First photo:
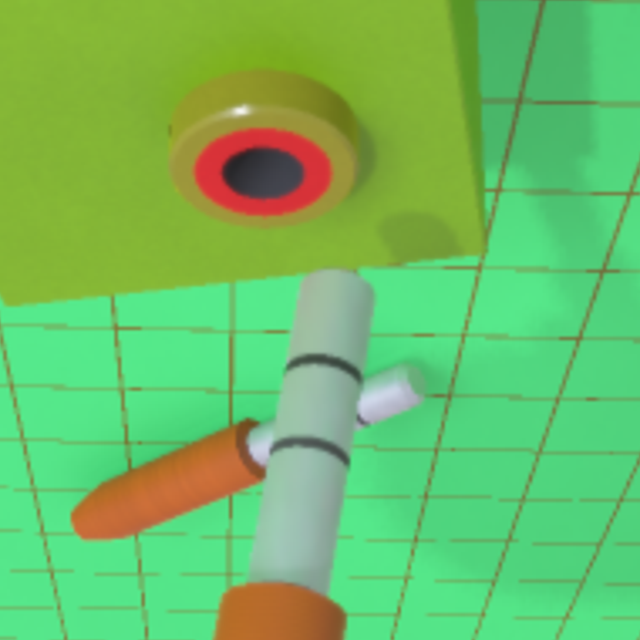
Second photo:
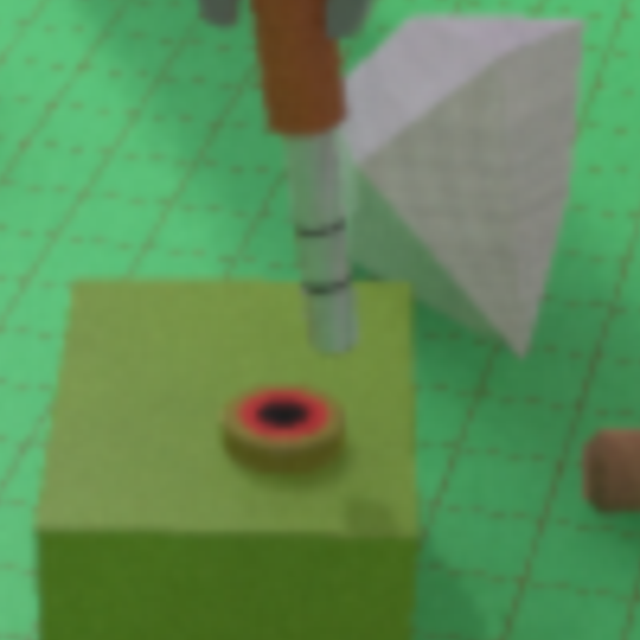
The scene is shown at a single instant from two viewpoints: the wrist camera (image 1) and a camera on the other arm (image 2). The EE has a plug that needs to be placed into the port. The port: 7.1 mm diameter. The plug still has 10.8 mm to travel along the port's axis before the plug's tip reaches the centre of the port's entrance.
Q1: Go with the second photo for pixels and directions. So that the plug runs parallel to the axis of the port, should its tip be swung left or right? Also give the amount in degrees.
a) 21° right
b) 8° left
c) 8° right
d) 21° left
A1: b

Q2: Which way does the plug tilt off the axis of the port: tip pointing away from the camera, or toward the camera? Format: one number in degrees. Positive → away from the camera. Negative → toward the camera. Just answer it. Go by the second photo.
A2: -2

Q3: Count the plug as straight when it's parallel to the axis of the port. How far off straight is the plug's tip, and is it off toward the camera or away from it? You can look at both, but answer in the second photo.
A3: 2°, toward the camera

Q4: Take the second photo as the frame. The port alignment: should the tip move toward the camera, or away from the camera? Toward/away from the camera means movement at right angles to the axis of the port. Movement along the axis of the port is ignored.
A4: Away

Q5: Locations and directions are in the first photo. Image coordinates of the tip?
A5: [339, 283]

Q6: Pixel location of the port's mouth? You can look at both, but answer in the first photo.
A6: [263, 173]

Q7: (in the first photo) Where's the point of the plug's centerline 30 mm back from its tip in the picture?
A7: [283, 611]

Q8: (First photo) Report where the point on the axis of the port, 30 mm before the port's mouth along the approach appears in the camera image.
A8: [259, 489]

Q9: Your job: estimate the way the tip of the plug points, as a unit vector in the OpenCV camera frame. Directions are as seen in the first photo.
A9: [0.16, -0.91, 0.38]

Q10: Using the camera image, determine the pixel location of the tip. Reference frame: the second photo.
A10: [334, 346]

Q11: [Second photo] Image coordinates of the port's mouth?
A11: [283, 414]

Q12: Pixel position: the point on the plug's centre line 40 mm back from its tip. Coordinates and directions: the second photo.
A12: [296, 37]

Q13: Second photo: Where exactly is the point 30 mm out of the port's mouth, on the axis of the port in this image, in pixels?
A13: [288, 199]

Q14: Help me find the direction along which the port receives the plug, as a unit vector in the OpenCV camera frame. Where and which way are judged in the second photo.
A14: [0.02, 0.74, 0.68]

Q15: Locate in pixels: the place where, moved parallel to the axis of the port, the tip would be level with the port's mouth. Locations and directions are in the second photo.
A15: [331, 420]

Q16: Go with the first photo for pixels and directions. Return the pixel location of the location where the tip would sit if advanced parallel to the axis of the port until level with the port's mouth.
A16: [338, 175]
